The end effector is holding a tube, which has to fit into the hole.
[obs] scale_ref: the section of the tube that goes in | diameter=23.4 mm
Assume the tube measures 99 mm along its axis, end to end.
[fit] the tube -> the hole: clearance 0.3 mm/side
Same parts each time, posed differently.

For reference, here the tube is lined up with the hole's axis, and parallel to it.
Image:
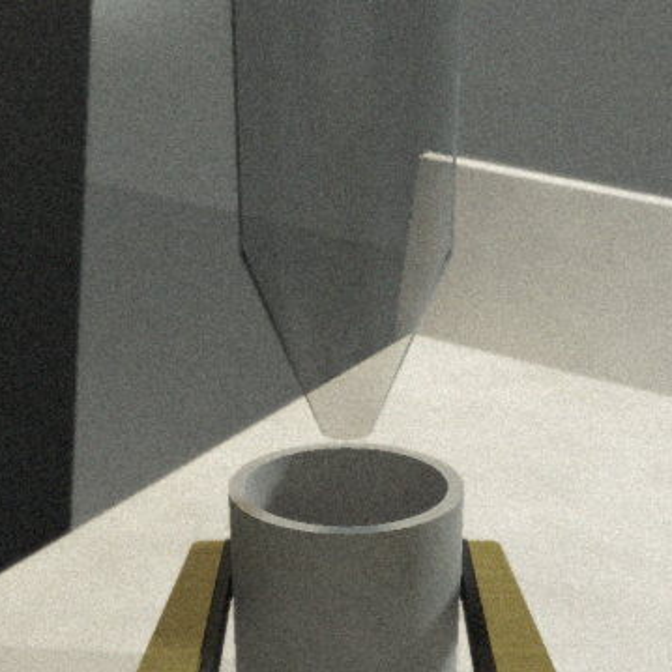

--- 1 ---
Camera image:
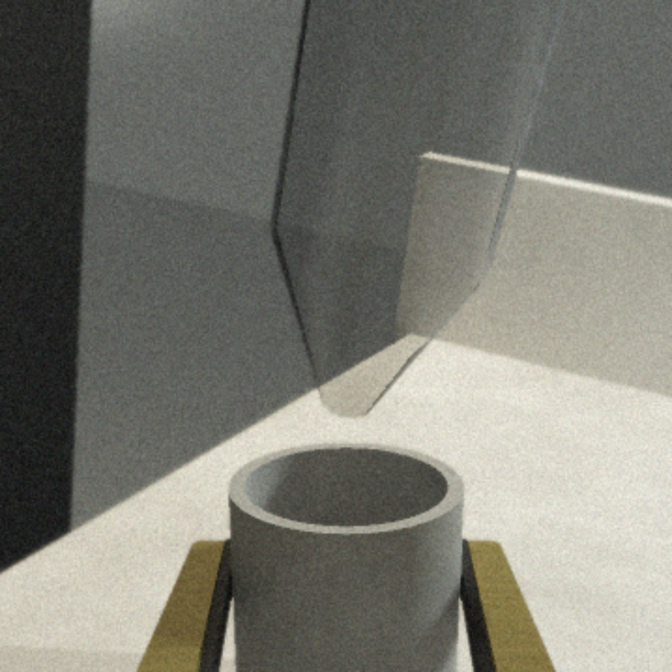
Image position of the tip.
[346, 402]
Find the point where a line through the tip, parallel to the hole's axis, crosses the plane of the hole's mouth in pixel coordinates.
[346, 485]

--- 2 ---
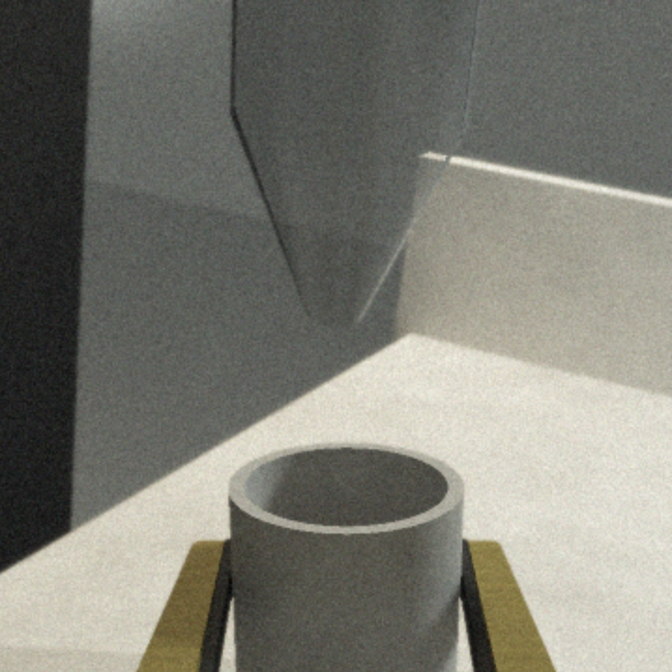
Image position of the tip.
[334, 315]
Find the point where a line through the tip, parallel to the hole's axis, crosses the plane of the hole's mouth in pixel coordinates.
[334, 504]

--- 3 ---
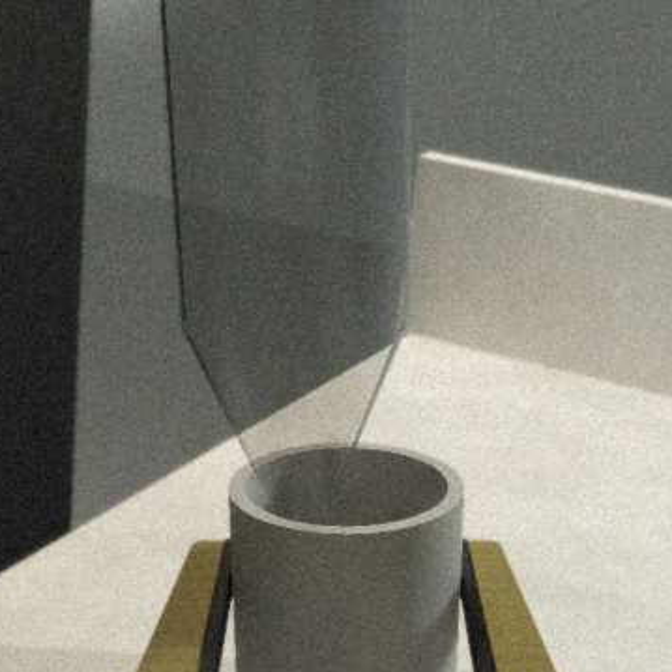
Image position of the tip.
[301, 511]
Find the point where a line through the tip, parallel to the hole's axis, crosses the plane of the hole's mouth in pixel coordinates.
[302, 528]

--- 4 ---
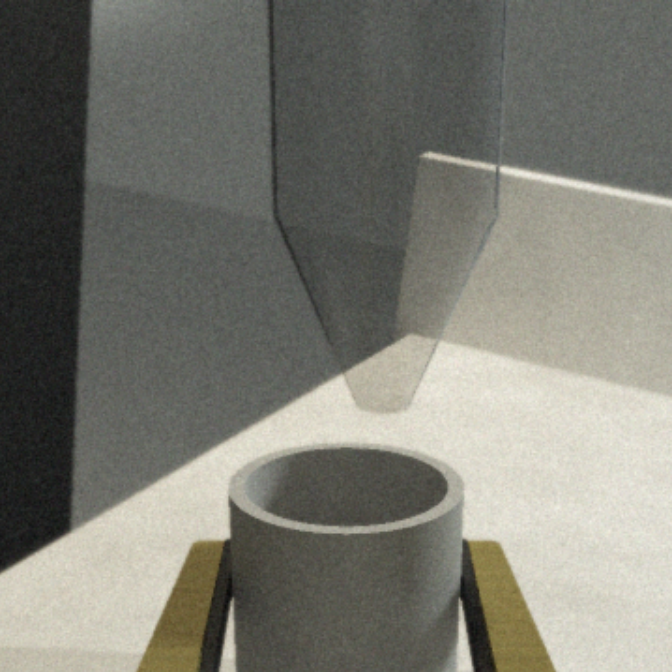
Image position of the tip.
[383, 405]
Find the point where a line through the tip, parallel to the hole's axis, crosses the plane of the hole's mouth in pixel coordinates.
[381, 504]

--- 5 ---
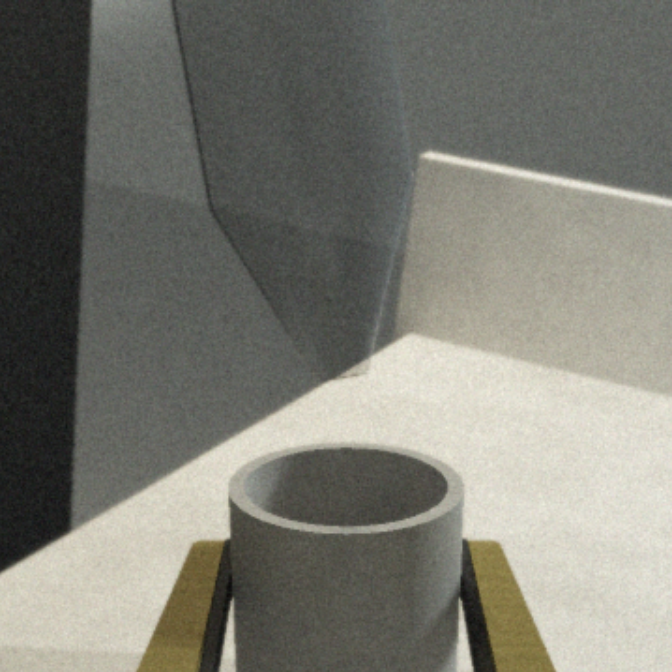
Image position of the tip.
[342, 377]
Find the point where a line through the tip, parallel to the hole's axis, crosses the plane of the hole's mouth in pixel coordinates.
[343, 476]

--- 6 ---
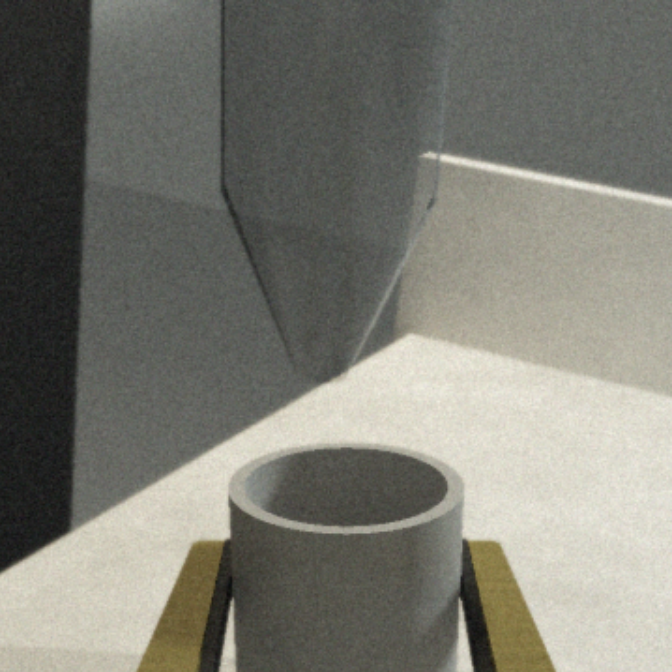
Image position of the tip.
[321, 374]
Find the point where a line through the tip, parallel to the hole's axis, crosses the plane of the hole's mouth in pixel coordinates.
[322, 477]

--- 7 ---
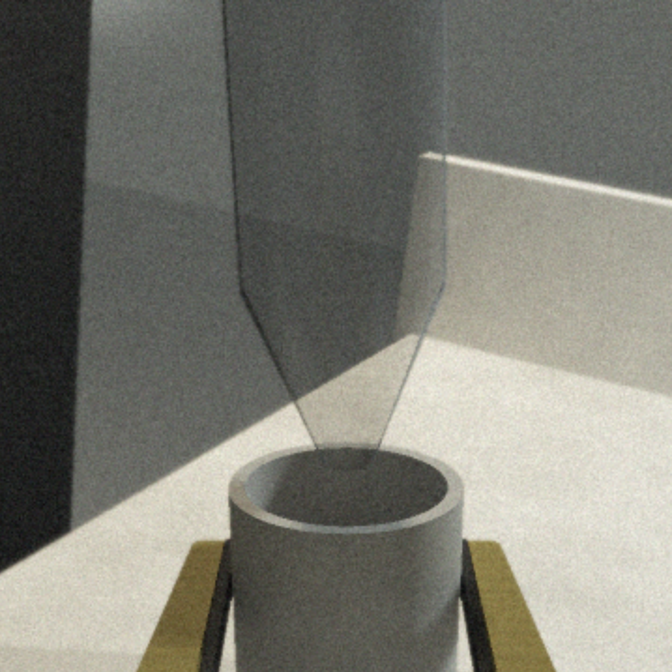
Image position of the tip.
[348, 463]
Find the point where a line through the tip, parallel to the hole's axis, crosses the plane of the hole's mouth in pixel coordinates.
[348, 477]
